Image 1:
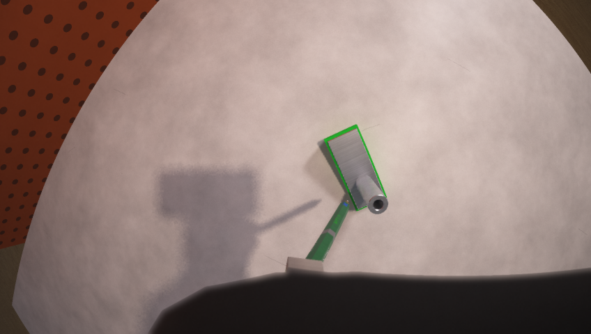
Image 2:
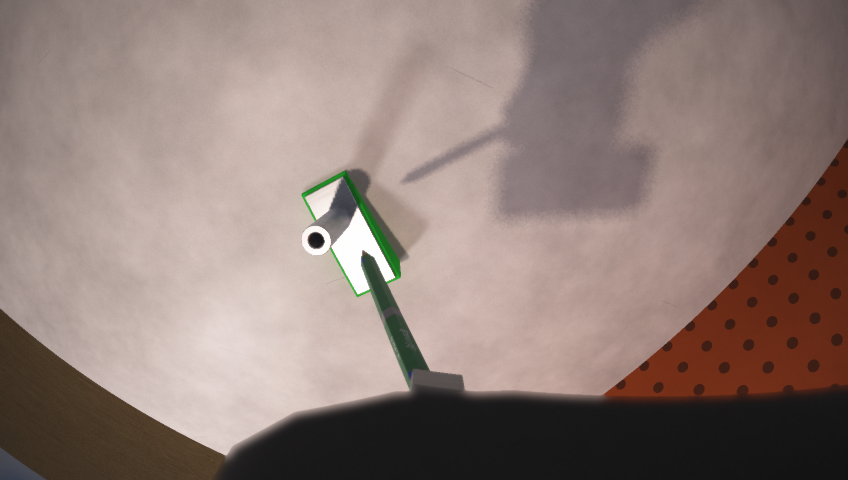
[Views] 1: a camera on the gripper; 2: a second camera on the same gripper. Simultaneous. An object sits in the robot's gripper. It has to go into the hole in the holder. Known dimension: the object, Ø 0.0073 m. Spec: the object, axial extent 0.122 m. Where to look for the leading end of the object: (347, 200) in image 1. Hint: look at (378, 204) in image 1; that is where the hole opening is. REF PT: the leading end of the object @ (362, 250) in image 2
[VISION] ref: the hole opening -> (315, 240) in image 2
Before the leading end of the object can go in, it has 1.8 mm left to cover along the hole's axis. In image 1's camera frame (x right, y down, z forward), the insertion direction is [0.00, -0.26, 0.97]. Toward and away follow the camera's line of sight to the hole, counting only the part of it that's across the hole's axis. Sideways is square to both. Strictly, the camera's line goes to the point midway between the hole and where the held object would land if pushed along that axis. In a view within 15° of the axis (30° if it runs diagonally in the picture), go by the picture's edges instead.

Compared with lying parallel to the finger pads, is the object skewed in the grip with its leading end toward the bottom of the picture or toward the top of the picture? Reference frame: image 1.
down
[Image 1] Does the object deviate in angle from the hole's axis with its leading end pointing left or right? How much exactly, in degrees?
12 degrees right
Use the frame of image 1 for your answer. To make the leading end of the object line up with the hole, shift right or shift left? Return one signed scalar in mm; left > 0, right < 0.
-18.3
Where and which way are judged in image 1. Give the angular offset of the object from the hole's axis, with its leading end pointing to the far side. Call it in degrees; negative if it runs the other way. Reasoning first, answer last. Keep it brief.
Leading end at (347, 200)
50 mm back along its center line: (334, 225)
If it were straight, that would be at (361, 234)
The difference has a component of 18.2 px to the near side
At about 1.58 px/mm, that's 18.2 / 1.58 = 11.5 mm
Its back end leans asin(11.5 / 50) = 13° that way, so its leading end points to the far side
=> 13
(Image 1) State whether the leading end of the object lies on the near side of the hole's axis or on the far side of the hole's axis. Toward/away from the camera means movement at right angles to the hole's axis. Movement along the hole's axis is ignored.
near side
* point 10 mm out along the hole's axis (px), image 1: (382, 210)
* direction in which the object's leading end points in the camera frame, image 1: [0.30, -0.16, 0.94]
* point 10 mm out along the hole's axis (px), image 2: (310, 246)
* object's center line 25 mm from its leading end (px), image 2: (371, 270)
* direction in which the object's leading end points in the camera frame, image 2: [-0.30, -0.33, 0.89]
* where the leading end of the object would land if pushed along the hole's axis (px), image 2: (363, 249)
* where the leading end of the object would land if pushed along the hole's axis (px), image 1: (347, 200)
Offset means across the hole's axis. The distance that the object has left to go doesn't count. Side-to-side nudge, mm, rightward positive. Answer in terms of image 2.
-23.8 mm
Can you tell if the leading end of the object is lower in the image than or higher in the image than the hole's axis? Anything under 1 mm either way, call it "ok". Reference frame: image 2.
lower
